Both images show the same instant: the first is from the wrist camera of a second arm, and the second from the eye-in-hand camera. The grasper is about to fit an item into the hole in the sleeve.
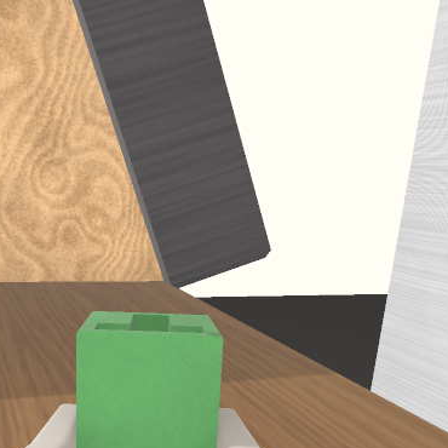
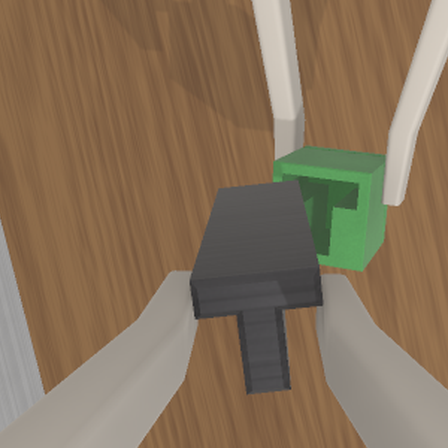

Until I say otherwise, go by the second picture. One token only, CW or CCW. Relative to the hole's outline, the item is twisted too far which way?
CCW
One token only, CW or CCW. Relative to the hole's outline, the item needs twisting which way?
CW
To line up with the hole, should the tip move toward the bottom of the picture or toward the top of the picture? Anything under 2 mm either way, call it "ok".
ok
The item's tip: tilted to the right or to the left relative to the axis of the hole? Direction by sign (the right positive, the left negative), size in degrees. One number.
-20
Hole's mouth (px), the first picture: (150, 322)
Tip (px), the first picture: (209, 271)
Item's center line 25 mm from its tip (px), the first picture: (173, 151)
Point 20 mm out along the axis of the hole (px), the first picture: (153, 226)
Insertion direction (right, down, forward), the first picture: [-0.04, 0.97, 0.23]
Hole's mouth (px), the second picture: (317, 216)
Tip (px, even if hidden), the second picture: (262, 221)
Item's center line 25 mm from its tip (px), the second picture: (262, 247)
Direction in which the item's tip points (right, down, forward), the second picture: [-0.03, -0.23, 0.97]
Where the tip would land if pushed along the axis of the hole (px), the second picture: (276, 211)
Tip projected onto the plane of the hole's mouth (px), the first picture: (206, 323)
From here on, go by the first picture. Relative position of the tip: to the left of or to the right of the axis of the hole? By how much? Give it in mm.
12 mm right
